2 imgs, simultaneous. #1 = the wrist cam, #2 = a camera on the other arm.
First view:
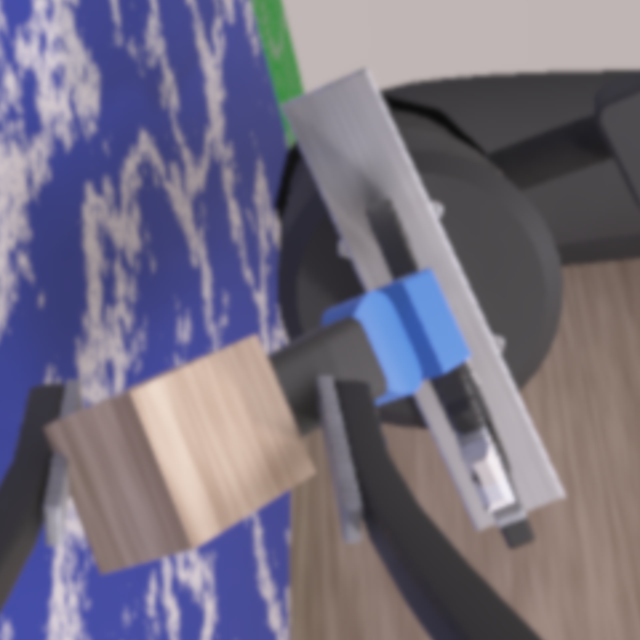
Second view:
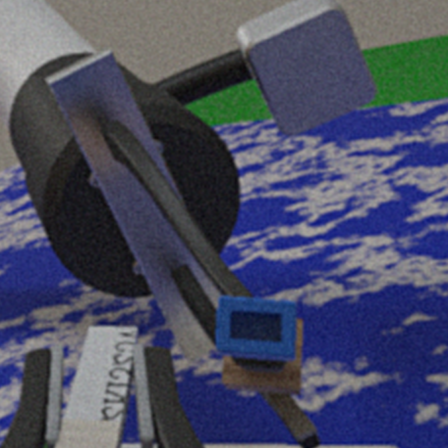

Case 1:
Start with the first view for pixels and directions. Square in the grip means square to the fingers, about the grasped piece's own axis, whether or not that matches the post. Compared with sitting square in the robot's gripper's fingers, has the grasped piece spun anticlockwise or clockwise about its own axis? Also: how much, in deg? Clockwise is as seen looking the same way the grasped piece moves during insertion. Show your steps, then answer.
Across its leading end, its midline runs from (405, 276) to (445, 365)
Square in the fingers, that would run from (425, 275) to (425, 366)
So it's rolled about 28° anticlockwise
Final answer: 28 degrees anticlockwise

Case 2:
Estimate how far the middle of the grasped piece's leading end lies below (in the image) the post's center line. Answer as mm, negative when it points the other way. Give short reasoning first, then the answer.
Leading end at (425, 320), post at (488, 481)
Gap along the axis ≈ 3.1 mm
Pushed straight on, it lands at (424, 318)
Its miss has a component of 161.7 px toward the top of the picture
Scale that way ≈ 7.07 px/mm
Offset = 161.7 / 7.07 = 22.9 mm
Final answer: -22.9

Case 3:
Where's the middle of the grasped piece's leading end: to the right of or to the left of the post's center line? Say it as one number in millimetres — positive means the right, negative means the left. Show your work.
Leading end at (425, 320), post at (488, 481)
Gap along the axis ≈ 3.1 mm
Pushed straight on, it lands at (424, 318)
Its miss has a component of 61.9 px to the left
Scale that way ≈ 7.13 px/mm
Offset = 61.9 / 7.13 = 8.7 mm
Final answer: -8.7

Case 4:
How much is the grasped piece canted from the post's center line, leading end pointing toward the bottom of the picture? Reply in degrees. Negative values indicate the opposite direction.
-9

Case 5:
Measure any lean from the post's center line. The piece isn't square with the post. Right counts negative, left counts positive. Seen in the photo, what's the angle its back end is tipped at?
31°

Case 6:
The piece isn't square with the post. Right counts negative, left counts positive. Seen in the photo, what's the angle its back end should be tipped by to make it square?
-31°

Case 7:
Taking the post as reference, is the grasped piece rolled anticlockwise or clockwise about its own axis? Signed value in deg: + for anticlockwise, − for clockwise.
1

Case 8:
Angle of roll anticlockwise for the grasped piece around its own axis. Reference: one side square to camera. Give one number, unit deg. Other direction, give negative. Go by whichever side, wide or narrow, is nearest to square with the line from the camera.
-6
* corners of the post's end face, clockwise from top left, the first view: (472, 464), (486, 458), (505, 499), (491, 504)
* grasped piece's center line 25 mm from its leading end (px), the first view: (329, 371)
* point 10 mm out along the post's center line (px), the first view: (495, 500)
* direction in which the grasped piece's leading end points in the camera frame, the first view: [0.66, -0.10, 0.75]
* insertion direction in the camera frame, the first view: [0.17, 0.07, 0.98]
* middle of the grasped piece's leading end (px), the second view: (255, 325)
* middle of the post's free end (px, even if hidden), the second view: (114, 335)
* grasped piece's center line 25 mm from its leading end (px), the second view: (259, 341)
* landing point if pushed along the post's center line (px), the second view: (256, 334)

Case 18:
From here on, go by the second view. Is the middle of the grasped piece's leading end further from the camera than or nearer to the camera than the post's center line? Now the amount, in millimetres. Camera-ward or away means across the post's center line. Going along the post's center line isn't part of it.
3.0 mm nearer
